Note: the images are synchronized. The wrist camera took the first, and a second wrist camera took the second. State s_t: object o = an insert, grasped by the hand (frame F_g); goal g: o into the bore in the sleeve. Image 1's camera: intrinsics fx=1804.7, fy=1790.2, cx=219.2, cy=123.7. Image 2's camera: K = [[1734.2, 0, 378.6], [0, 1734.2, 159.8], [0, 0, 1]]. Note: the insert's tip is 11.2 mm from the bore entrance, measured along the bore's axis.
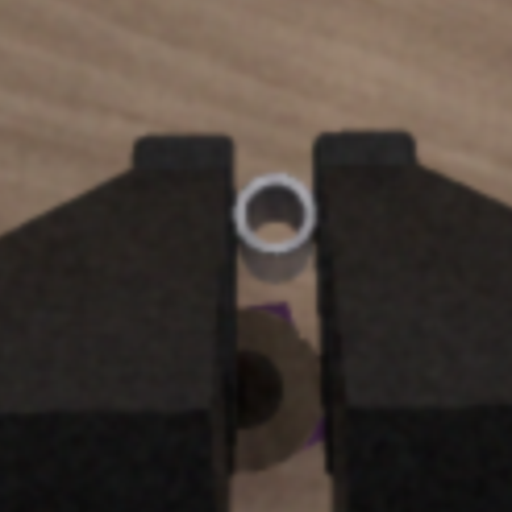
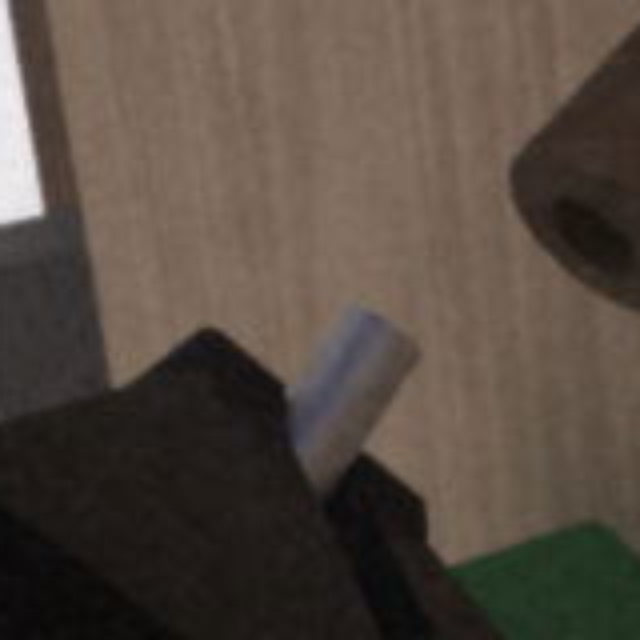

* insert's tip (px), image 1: [275, 248]
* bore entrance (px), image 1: [244, 389]
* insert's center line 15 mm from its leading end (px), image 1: [275, 226]
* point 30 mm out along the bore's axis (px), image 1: [304, 373]
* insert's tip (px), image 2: [384, 331]
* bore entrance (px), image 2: [593, 237]
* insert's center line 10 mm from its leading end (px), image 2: [302, 453]
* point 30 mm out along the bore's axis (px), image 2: [286, 585]
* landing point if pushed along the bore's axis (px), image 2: [486, 220]
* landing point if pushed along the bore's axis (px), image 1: [255, 262]
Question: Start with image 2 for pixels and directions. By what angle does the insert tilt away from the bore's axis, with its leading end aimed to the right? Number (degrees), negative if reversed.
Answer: -8
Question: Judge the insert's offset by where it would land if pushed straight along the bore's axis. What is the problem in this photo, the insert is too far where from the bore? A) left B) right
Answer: A
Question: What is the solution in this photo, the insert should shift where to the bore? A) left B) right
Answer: B
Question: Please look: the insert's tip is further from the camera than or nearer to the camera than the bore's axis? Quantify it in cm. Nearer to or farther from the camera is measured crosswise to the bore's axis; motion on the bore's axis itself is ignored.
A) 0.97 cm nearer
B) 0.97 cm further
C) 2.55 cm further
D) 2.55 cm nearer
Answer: B
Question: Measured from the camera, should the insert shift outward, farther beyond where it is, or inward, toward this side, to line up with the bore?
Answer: Inward
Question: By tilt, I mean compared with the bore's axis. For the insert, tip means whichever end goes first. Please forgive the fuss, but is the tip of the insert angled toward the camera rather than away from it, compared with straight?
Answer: Yes
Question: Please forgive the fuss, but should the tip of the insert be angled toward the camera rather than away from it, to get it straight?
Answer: No
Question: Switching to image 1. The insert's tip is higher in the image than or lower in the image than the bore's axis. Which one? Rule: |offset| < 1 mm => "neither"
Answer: higher
